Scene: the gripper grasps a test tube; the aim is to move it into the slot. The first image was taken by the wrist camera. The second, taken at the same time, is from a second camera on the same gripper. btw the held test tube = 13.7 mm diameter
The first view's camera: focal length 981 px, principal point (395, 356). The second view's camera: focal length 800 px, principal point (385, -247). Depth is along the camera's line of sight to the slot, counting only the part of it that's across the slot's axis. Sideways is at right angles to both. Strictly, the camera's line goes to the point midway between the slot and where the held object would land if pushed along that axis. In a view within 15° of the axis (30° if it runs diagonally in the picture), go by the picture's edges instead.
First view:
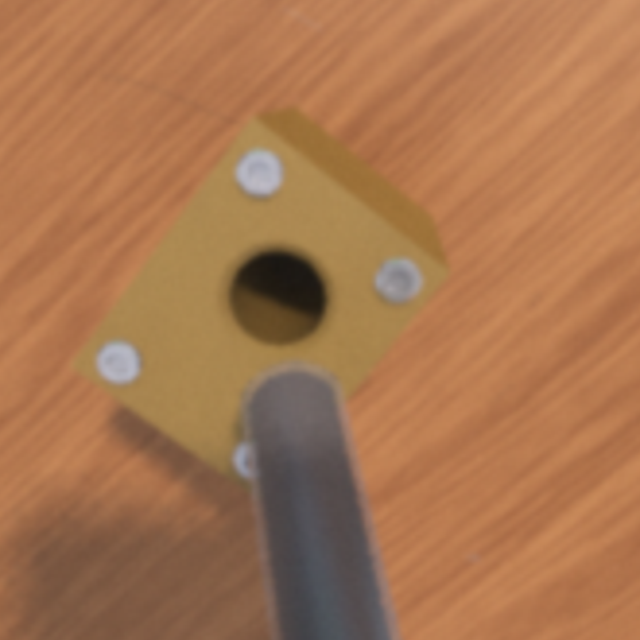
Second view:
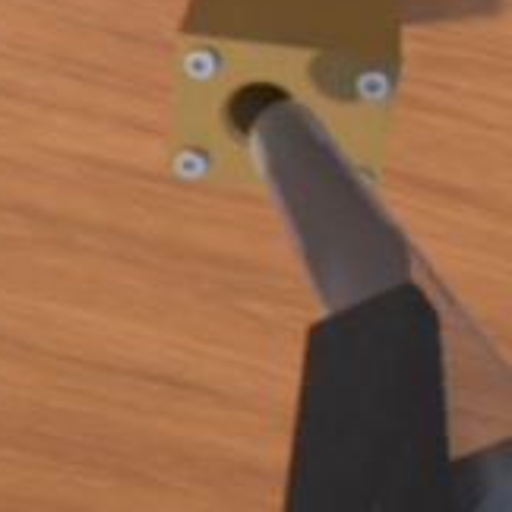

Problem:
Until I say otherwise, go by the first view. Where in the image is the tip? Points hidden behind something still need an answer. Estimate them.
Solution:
(290, 394)
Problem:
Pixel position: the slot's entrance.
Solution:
(277, 301)
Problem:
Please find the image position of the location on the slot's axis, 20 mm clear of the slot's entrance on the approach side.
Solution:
(259, 334)
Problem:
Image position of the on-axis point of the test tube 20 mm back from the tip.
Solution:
(312, 509)
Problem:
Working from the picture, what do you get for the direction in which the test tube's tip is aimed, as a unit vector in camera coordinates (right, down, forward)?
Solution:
[-0.21, -0.67, 0.72]
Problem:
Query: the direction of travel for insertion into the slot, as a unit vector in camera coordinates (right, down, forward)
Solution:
[-0.01, -0.27, 0.96]
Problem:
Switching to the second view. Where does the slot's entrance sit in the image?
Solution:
(261, 115)
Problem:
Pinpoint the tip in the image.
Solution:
(285, 136)
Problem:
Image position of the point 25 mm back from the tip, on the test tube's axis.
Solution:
(312, 183)
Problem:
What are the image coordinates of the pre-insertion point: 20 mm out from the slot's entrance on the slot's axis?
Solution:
(246, 191)
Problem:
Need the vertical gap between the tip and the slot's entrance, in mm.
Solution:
14.8
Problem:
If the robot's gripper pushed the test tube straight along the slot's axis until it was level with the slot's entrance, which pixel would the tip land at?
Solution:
(293, 84)
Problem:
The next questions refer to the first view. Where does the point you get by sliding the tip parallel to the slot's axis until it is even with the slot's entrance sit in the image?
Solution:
(300, 364)
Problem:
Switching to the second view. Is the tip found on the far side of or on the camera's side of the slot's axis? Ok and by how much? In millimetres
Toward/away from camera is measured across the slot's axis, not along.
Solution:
8.8 mm to the camera's side
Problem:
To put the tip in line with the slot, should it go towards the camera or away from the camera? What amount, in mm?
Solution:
8.8 mm away
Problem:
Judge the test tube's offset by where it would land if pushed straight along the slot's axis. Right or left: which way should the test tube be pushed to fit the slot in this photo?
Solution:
It should be pushed to the left.
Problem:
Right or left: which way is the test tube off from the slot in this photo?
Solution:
It's off to the right.
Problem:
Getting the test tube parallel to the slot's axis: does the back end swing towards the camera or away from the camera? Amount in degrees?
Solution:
27 degrees away
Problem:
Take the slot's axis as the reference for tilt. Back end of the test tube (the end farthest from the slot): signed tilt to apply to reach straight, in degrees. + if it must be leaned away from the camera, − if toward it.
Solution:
27°
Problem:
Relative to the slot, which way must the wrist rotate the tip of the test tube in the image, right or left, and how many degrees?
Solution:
Right, 12 degrees
